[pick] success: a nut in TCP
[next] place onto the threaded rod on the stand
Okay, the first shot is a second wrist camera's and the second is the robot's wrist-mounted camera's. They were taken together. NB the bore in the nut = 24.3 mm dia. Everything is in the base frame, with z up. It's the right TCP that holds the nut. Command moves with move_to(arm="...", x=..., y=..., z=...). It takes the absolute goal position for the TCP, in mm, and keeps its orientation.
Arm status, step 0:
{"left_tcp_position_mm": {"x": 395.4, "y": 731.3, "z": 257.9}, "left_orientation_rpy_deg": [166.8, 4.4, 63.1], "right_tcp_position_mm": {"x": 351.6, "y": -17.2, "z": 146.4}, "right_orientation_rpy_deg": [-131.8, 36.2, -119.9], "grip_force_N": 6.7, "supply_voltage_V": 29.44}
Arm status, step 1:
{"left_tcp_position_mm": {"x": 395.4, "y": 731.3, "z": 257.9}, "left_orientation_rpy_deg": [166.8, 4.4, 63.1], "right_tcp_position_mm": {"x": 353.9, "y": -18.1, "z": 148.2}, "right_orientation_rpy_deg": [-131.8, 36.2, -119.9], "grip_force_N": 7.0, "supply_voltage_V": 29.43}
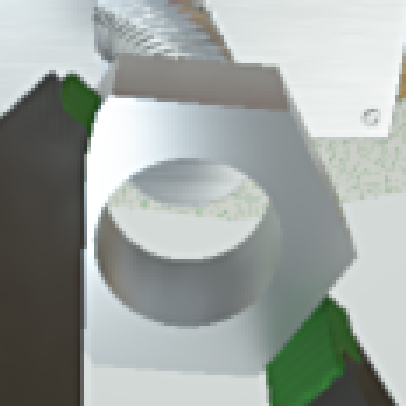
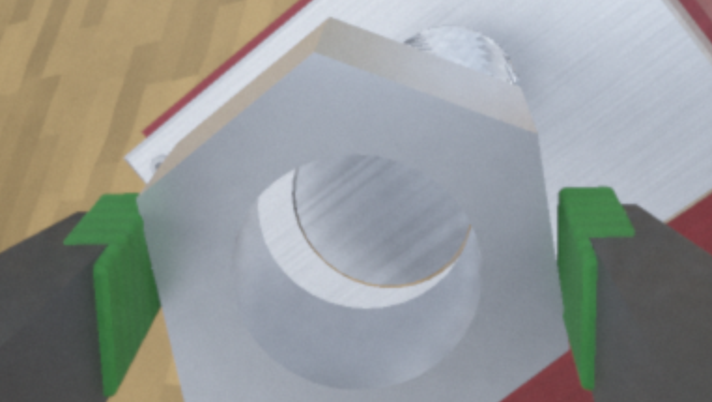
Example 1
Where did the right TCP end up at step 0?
{"x": 351.6, "y": -17.2, "z": 146.4}

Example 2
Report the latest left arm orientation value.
[166.8, 4.4, 63.1]

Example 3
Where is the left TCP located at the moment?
{"x": 395.4, "y": 731.3, "z": 257.9}
